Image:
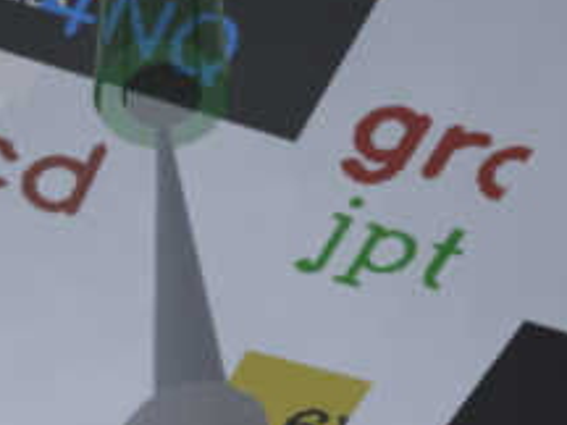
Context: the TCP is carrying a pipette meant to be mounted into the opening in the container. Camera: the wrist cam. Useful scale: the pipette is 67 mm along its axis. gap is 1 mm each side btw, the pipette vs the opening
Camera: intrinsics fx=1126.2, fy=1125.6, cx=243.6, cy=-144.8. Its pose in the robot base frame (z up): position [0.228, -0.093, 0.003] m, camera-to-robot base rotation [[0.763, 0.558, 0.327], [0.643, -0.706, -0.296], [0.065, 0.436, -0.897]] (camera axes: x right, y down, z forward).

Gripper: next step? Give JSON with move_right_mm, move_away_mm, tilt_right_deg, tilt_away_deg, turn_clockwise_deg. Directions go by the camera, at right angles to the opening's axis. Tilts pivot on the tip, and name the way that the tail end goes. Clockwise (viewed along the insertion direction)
{"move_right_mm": -0.1, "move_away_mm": 0.2, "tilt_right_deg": -4, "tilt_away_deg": -6, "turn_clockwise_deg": 0}
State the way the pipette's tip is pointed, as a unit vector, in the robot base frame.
[-0.13, 0.03, -0.99]
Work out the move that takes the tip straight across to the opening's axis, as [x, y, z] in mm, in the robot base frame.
[0.1, -0.2, 0.0]
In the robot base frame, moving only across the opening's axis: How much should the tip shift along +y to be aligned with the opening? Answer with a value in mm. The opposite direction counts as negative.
-0.2
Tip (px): (162, 130)
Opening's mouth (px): (162, 95)
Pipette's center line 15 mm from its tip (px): (176, 256)
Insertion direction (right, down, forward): [-0.07, -0.44, 0.90]
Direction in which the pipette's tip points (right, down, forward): [-0.14, -0.53, 0.84]
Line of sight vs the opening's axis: 37.9 degrees
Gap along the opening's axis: 5.8 mm
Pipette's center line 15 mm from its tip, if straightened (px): (162, 244)
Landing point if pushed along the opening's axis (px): (162, 93)
